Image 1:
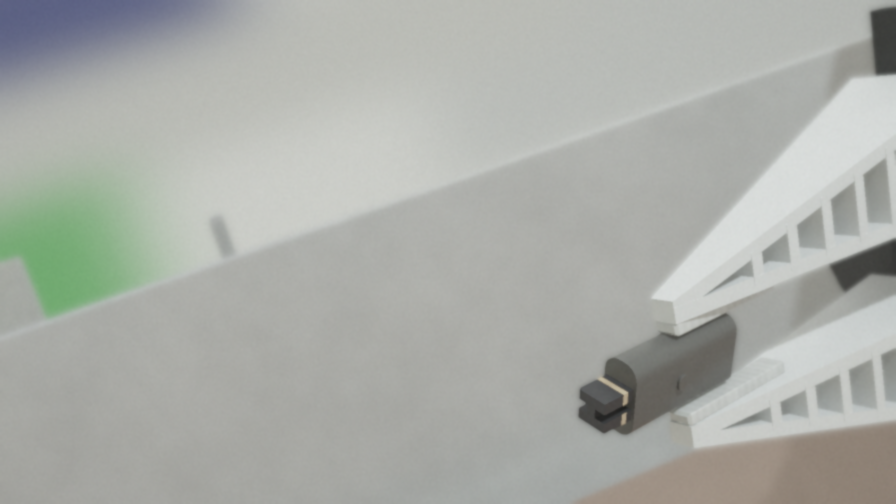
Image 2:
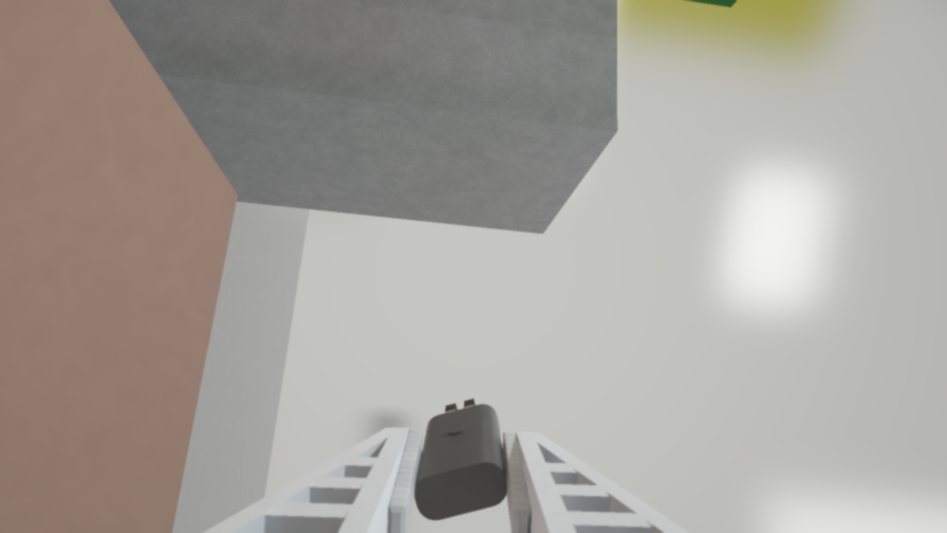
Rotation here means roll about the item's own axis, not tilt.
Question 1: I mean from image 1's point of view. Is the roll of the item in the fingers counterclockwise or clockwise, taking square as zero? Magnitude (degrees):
clockwise, 17 degrees
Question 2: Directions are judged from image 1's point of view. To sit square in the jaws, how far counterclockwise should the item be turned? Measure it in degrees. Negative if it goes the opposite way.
17
